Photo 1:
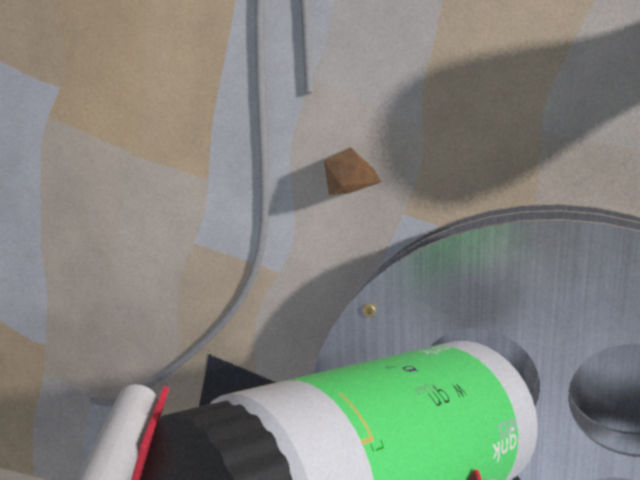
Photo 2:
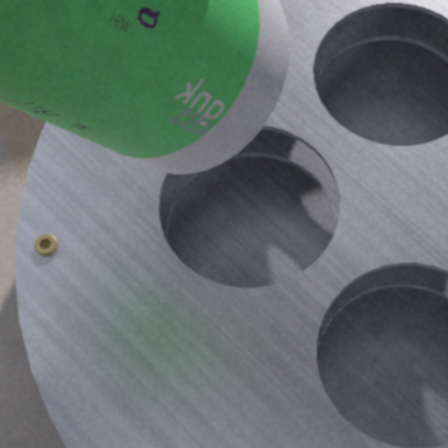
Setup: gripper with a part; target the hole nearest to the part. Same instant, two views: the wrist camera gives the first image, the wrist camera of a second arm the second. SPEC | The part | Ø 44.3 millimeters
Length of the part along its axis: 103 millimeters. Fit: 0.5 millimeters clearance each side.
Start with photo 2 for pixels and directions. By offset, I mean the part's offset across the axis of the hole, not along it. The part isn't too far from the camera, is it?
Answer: Yes, it is.
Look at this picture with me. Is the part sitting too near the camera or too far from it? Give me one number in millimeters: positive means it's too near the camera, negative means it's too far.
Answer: -10.8 mm
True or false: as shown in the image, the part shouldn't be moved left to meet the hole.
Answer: True
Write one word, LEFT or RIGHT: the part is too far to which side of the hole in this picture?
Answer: LEFT
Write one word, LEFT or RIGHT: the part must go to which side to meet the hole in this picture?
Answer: RIGHT
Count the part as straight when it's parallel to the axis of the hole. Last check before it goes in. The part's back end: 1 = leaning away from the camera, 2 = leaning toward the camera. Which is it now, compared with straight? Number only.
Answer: 2
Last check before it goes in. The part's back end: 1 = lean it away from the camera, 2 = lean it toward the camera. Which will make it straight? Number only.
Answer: 1
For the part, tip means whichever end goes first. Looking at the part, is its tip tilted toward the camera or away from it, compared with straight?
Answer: away
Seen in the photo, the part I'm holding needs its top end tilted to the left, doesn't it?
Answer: No
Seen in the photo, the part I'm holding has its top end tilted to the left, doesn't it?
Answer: Yes
